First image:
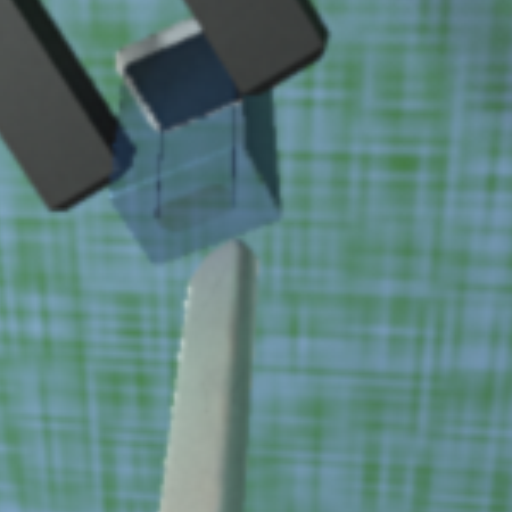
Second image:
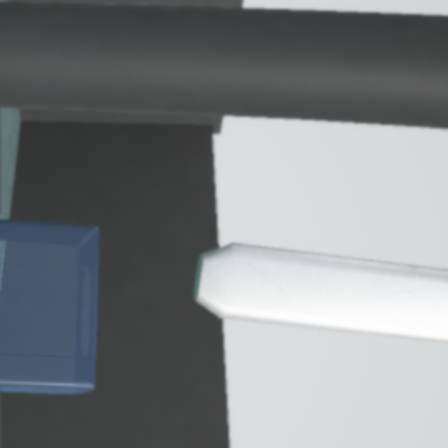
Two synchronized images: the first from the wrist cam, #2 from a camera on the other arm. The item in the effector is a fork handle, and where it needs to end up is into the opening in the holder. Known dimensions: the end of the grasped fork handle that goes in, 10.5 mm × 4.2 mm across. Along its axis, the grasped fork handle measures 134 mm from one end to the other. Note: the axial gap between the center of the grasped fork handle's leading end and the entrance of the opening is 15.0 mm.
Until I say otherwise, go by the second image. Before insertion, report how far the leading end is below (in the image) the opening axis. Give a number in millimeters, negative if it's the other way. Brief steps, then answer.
Leading end at (198, 277), opening at (86, 313)
Gap along the axis ≈ 15.0 mm
Pushed straight in, it lands at (90, 270)
Its miss has a component of 43.6 px up in the image
Scale that way ≈ 7.51 px/mm
Offset = 43.6 / 7.51 = 5.8 mm
=> -5.8
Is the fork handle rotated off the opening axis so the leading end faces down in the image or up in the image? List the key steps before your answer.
Leading end at (198, 277)
30 mm back along its center line: (404, 301)
If it were straight, that would be at (400, 290)
The difference has a component of 11.1 px down in the image
At about 7.07 px/mm, that's 11.1 / 7.07 = 1.6 mm
Its back end leans asin(1.6 / 30) = 3° that way, so its leading end points up in the image
=> up
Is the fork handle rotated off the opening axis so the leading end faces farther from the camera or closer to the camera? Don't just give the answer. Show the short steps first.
Leading end at (198, 277)
30 mm back along its center line: (404, 301)
If it were straight, that would be at (400, 290)
The difference has a component of 5.2 px closer to the camera
At about 3.94 px/mm, that's 5.2 / 3.94 = 1.3 mm
Its back end leans asin(1.3 / 30) = 2° that way, so its leading end points farther from the camera
=> farther
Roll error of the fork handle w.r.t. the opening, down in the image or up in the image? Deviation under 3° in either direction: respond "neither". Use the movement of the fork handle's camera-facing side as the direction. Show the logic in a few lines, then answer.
Across its leading end, its midline runs from (195, 299) to (201, 254)
Matched to the opening, that would run from (197, 299) to (200, 254)
So it's rolled about 16° down in the image
=> down
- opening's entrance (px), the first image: (195, 208)
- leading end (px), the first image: (225, 253)
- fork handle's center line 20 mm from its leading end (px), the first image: (215, 362)
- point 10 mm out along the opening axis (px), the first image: (194, 253)
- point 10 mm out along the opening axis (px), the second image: (158, 317)
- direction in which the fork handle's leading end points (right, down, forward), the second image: [-0.98, -0.11, -0.14]
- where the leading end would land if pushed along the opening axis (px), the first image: (224, 184)
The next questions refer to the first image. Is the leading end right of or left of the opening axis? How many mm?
4.1 mm right
